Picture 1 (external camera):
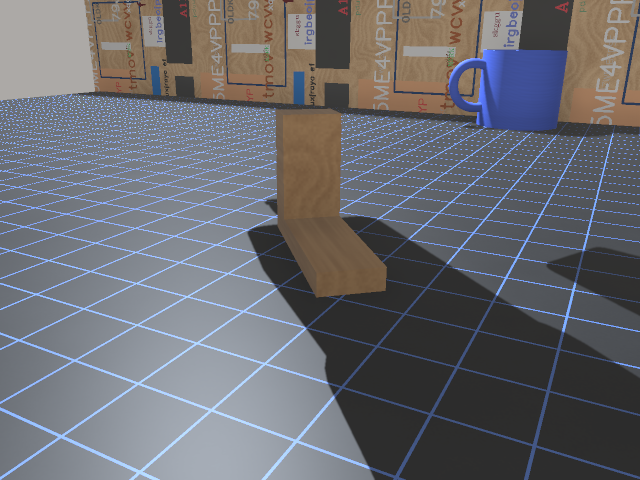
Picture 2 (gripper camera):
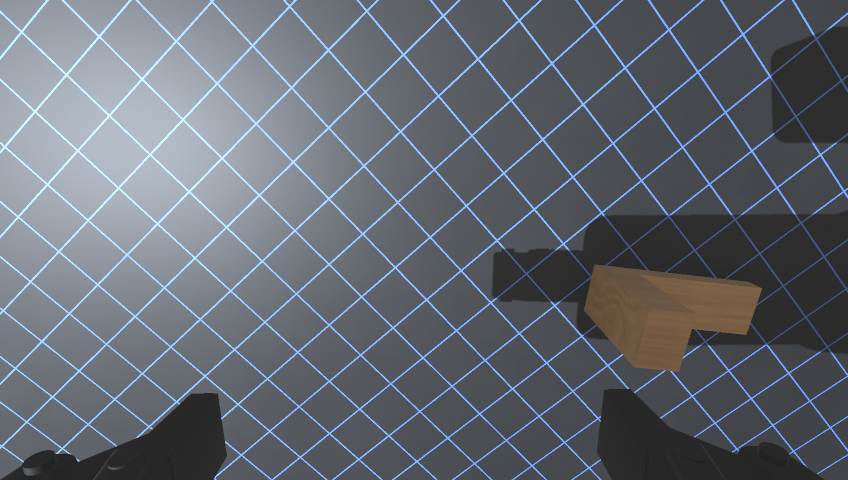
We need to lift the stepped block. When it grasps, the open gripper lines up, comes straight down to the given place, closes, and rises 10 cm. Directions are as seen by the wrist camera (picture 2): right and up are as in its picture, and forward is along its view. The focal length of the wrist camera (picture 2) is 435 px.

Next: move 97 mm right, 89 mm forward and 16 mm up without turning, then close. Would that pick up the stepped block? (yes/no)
yes

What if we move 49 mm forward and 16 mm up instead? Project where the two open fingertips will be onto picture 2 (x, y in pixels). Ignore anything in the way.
[286, 322] and [544, 320]

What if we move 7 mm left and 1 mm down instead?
[196, 431] and [573, 426]

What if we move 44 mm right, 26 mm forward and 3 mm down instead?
[409, 398] and [710, 395]

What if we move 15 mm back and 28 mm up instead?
[189, 320] and [628, 316]
